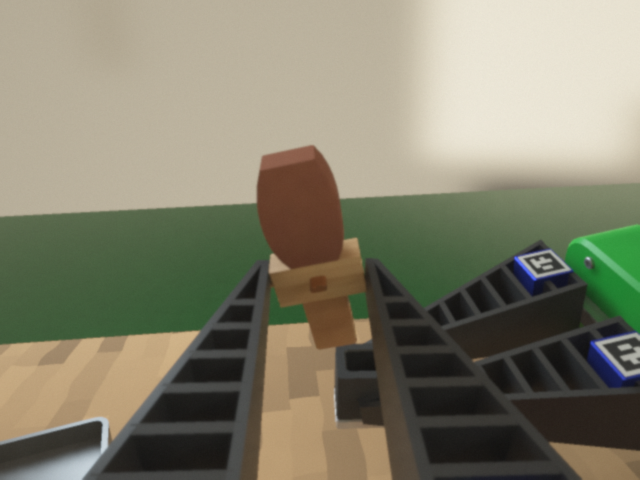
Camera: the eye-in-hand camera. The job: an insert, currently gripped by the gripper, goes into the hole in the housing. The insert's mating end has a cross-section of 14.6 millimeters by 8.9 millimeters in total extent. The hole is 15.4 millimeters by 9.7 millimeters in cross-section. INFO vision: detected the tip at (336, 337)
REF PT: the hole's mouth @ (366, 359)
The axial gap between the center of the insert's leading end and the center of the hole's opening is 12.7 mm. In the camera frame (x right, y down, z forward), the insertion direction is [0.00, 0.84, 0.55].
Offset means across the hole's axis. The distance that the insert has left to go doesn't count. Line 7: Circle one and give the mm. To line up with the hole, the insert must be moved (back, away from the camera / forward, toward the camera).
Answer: Back, away from the camera, 3 mm
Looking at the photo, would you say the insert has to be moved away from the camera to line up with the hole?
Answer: Yes
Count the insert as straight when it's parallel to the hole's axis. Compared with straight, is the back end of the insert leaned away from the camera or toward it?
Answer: Toward the camera
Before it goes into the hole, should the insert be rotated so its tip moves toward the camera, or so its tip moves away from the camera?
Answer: It should be rotated so its tip moves toward the camera.
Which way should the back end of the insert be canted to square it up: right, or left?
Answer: It should be canted right.
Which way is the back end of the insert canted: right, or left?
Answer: It's canted left.
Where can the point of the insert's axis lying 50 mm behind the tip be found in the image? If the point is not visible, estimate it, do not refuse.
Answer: (304, 220)
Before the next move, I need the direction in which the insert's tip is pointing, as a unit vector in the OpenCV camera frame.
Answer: [0.21, 0.81, 0.54]
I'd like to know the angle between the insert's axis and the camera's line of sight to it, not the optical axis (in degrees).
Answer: 45.1 degrees
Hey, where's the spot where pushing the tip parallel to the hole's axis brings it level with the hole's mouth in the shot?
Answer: (335, 362)
